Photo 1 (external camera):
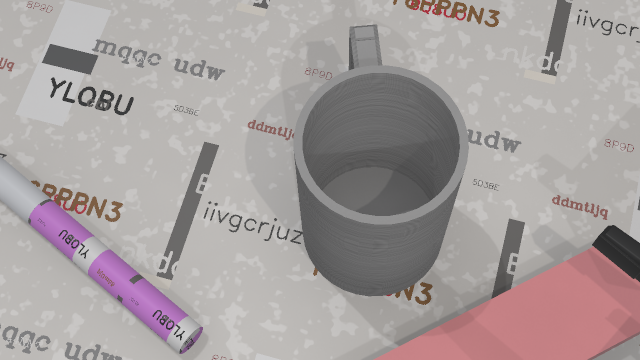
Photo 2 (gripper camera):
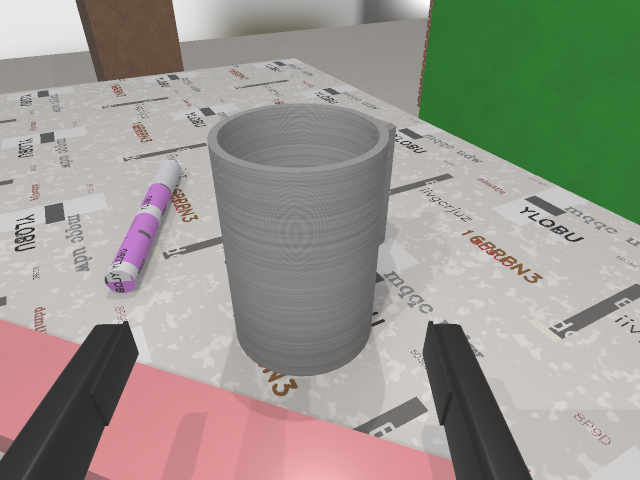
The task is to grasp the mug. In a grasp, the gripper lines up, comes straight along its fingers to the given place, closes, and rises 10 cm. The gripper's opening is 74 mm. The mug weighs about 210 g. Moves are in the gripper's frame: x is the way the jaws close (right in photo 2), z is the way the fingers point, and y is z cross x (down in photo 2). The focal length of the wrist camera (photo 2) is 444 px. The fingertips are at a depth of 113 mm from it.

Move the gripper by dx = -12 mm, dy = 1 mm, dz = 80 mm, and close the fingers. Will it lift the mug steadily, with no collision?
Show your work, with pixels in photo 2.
Open fingertips: (172, 190) and (355, 190)
Their height above the table: 79 mm
Way in: a finger hits the mug at (359, 229).
Answer: No.
